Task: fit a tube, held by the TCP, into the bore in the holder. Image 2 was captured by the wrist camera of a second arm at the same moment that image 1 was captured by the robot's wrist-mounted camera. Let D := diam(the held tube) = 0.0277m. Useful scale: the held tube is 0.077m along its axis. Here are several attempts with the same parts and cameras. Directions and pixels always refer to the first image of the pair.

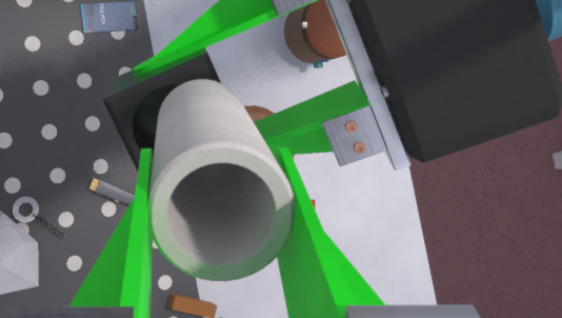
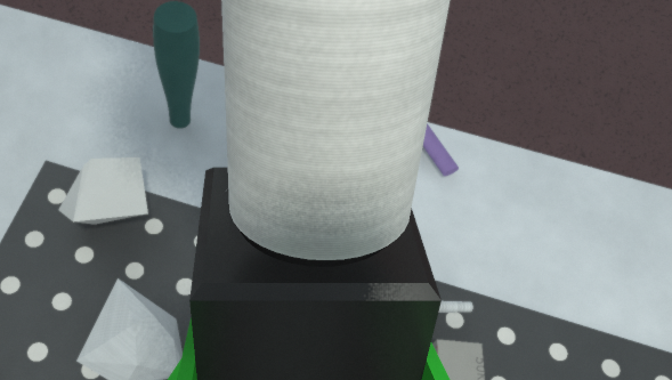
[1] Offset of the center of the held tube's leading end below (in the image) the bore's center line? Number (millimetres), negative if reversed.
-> -3.1
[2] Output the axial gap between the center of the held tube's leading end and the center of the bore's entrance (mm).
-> 8.6

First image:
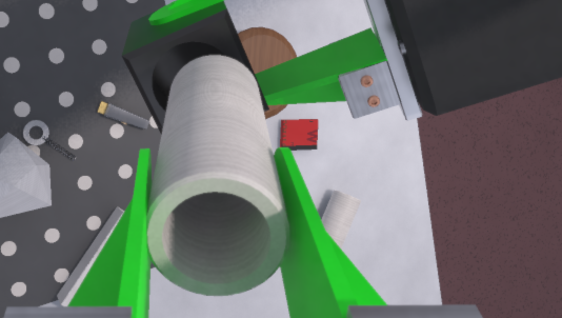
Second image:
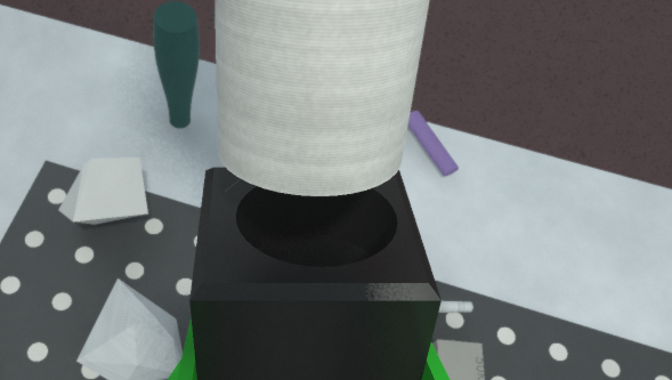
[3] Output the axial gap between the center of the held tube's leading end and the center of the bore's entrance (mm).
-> 15.8

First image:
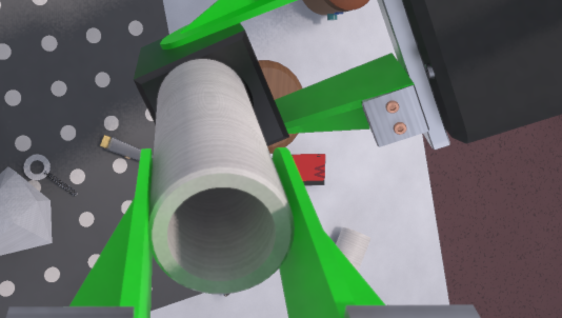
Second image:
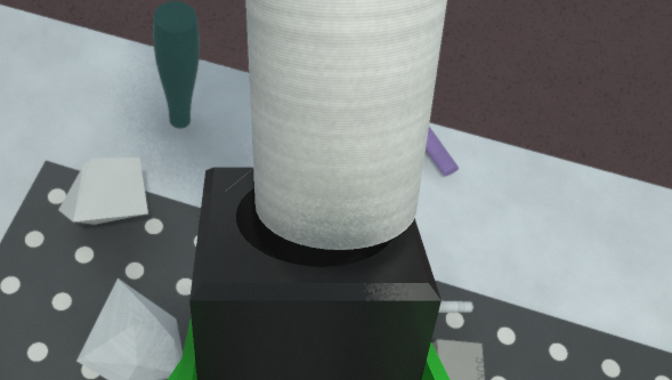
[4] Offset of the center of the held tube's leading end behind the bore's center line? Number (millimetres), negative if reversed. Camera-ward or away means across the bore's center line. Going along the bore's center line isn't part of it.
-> -2.9
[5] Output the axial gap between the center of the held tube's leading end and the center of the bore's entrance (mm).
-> 2.1

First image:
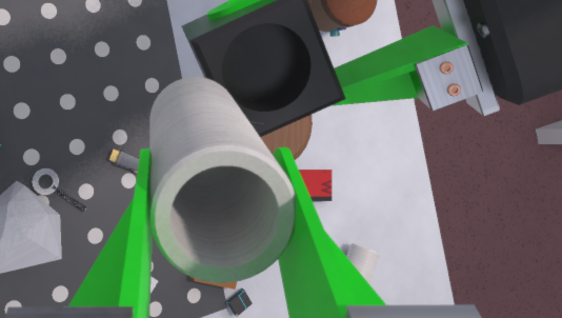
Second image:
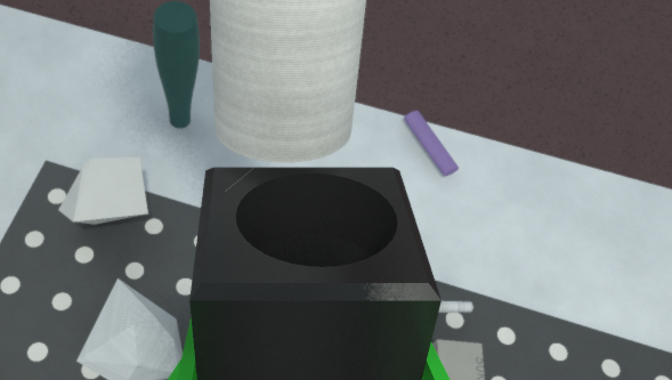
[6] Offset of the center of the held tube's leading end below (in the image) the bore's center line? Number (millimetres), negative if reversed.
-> 16.0
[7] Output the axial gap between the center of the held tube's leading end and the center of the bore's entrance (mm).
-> 2.6

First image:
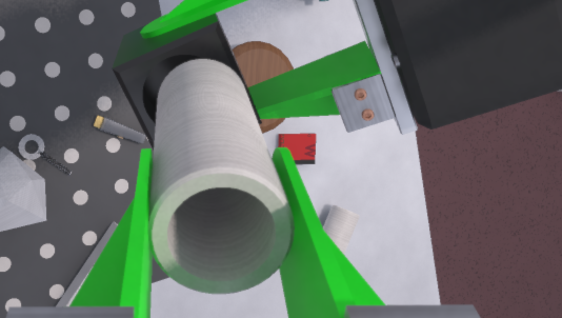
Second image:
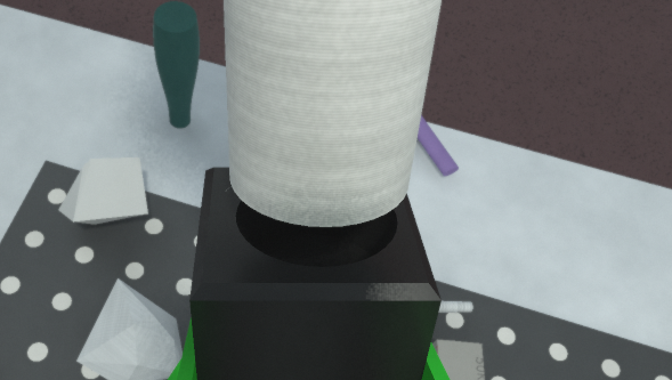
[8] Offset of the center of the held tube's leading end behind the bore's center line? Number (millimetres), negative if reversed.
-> -1.1
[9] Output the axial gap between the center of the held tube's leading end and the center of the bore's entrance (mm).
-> 11.6

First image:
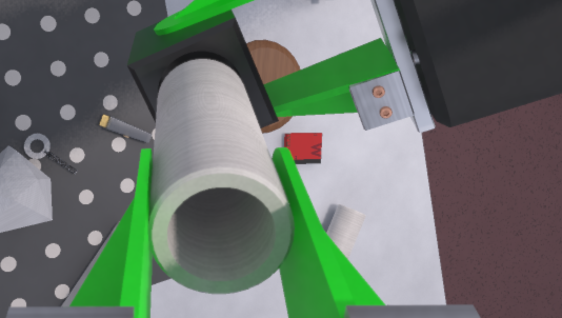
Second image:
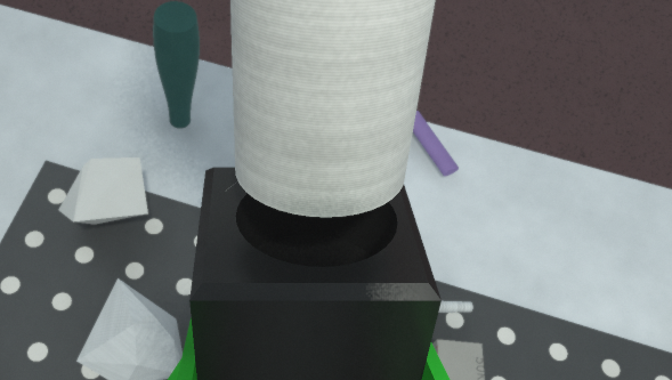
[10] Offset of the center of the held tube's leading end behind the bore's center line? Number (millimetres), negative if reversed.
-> 0.0
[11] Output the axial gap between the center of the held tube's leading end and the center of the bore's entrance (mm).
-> 9.4
